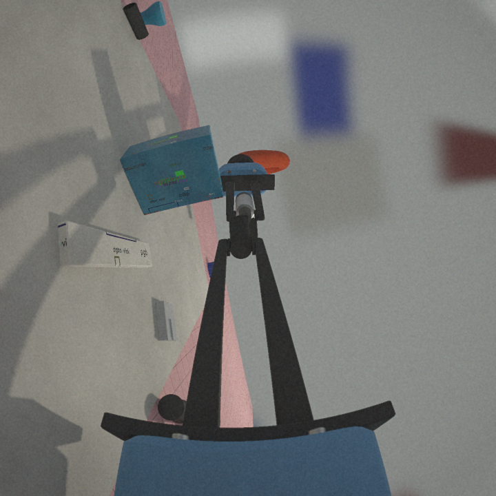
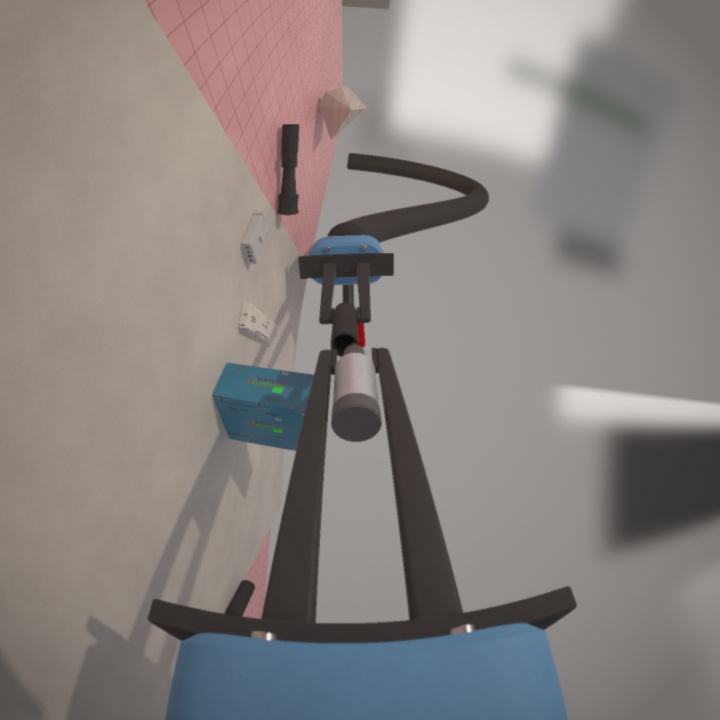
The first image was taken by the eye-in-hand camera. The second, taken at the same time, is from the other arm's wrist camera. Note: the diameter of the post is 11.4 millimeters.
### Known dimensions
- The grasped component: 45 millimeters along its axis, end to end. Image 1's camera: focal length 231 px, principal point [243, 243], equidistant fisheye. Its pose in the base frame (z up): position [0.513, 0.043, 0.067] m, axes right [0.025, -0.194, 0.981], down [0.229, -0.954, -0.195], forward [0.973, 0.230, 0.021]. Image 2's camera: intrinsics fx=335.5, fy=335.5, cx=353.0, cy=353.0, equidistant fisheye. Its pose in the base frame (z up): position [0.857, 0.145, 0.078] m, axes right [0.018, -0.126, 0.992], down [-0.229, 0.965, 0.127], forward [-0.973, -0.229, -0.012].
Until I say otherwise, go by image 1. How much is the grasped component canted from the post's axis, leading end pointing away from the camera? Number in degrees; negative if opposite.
+2

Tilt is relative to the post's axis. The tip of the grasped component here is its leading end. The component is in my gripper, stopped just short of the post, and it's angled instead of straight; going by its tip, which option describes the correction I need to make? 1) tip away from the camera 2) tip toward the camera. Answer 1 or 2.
2
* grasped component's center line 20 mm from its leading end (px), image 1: [240, 233]
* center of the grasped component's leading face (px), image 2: [344, 345]

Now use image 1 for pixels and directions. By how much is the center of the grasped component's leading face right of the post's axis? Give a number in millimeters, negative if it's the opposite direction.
-4.8
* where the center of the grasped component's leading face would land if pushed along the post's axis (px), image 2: [344, 345]
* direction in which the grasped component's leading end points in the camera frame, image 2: [0.01, 0.47, -0.88]
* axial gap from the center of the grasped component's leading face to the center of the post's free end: 0.3 mm
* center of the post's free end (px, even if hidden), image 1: [245, 222]
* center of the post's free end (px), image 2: [354, 345]
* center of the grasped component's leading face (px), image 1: [240, 222]
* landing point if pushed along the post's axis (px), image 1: [240, 222]
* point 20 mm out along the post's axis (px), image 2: [353, 328]
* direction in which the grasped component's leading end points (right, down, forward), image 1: [-0.03, -0.47, 0.88]
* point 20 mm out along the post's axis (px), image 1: [246, 233]
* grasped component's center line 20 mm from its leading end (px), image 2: [344, 329]

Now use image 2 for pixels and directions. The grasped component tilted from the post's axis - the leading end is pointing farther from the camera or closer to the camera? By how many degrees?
2° closer

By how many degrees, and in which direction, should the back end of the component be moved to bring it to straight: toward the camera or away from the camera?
2°, toward the camera

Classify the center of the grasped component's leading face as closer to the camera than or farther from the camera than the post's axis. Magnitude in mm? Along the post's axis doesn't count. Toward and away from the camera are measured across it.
0.1 mm closer

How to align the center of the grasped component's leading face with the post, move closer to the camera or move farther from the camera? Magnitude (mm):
0.1 mm farther
